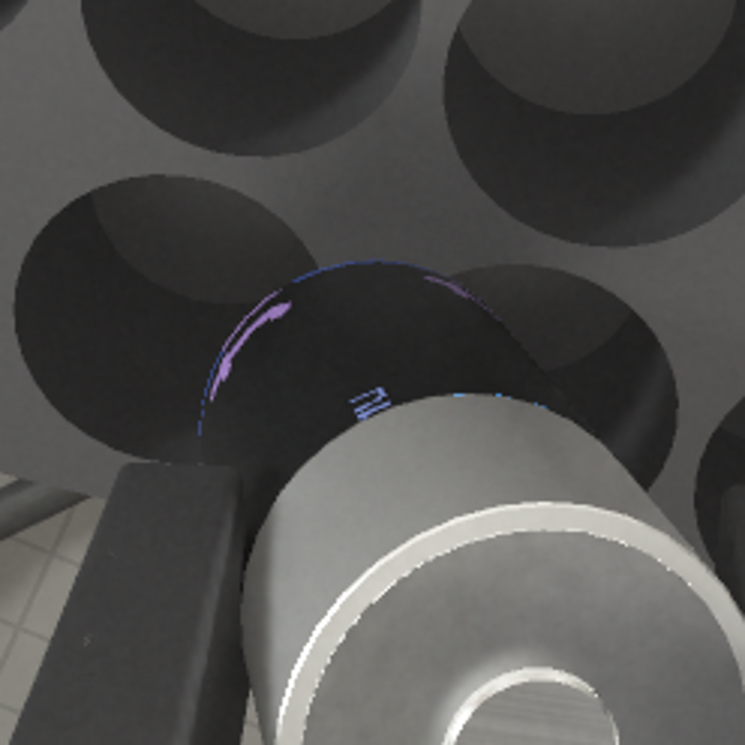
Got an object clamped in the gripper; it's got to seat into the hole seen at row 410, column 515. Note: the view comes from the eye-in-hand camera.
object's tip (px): (367, 422)
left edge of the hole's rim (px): (354, 400)
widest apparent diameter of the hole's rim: 323 px
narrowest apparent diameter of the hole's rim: 281 px
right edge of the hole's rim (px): (677, 419)
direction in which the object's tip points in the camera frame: [-0.16, -0.11, 0.98]
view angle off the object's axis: 22 degrees
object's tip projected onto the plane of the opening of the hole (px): (372, 375)
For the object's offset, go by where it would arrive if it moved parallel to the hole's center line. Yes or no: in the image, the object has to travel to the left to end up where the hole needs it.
No
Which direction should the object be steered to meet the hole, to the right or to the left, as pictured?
It should be steered to the right.
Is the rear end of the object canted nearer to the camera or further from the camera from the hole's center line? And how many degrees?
nearer, 12 degrees
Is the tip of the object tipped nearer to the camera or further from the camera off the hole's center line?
further
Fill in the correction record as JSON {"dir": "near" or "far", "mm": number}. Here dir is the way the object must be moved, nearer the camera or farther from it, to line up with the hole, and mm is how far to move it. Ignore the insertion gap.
{"dir": "far", "mm": 3}
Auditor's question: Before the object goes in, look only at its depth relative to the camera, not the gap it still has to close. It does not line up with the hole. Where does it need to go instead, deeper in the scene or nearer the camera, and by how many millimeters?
Deeper in the scene, 3 mm
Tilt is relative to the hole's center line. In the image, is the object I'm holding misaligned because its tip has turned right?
No
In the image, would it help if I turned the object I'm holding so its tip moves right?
Yes
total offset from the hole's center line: 15 mm
